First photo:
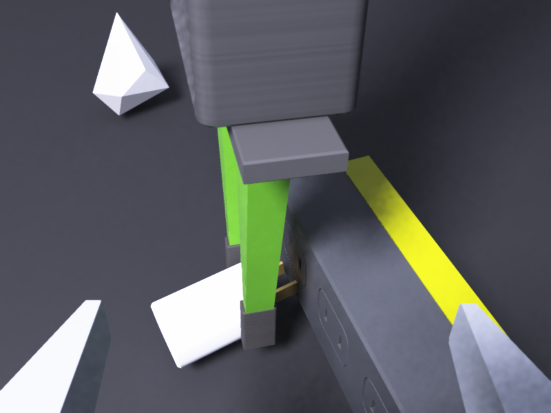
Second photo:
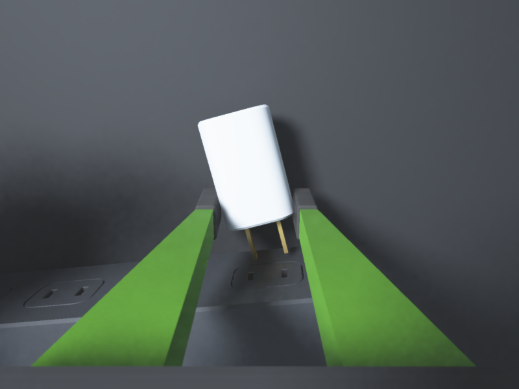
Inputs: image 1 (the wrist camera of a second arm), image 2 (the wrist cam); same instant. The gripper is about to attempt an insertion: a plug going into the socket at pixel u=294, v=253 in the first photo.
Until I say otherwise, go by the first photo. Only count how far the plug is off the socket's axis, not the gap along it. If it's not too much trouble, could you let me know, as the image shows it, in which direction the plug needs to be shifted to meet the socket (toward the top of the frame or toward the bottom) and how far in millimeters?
Toward the top of the frame, 9 mm

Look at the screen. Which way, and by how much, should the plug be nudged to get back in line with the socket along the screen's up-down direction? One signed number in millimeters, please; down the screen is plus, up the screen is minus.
-9 mm

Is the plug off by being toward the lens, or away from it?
Away from the lens, 13 mm.

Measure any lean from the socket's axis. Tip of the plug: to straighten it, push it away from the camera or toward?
Toward

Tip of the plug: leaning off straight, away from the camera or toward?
Away

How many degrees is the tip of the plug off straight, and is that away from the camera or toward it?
2°, away from the camera

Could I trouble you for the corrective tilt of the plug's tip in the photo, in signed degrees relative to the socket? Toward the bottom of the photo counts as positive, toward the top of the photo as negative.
+9°

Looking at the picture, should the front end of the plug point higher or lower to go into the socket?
lower
